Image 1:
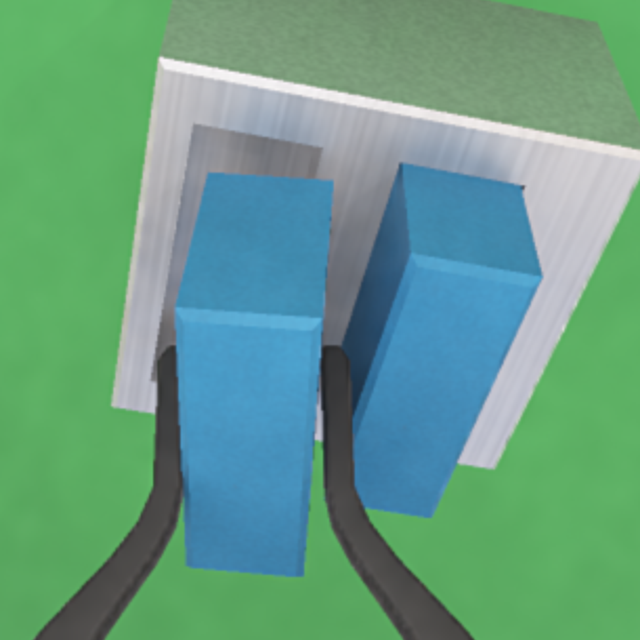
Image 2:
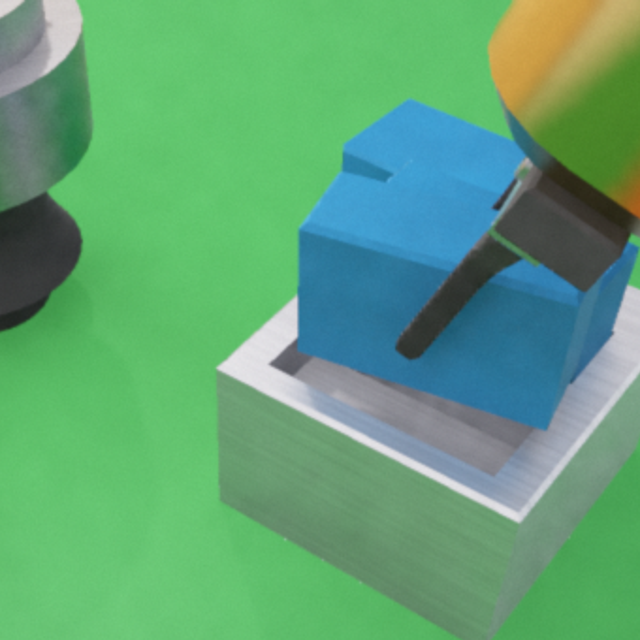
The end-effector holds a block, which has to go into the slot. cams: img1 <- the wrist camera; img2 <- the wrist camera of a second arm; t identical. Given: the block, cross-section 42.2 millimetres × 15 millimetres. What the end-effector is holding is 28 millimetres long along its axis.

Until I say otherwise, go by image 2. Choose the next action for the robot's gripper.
Swing the block's tail end 3 degrees to the far side, pivoting on its leading end. Turn it 10 degrees clockwise, as seen from its tail end. Move the block 4.4 mm left and 4.3 mm to the near side. Then guide it straight in.
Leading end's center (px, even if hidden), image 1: [267, 309]
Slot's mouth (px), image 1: [228, 275]
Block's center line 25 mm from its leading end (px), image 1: [247, 445]
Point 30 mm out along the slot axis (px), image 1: [211, 439]
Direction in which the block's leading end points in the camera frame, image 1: [0.10, -0.66, 0.74]
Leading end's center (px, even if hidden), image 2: [433, 363]
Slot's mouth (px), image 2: [401, 390]
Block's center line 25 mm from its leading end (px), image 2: [450, 244]
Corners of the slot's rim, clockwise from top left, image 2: [267, 364], [320, 315], [543, 417], [494, 477]
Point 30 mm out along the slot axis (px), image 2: [423, 242]
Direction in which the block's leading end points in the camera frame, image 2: [0.10, 0.61, 0.79]
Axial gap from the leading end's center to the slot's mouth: 3.0 mm
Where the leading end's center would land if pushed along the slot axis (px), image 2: [431, 376]
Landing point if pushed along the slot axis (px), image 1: [268, 295]
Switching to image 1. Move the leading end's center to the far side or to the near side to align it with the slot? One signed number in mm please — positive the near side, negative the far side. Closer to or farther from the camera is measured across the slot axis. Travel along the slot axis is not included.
+2.8
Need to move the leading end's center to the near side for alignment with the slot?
Yes
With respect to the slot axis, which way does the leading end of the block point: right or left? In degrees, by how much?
Right, 3 degrees
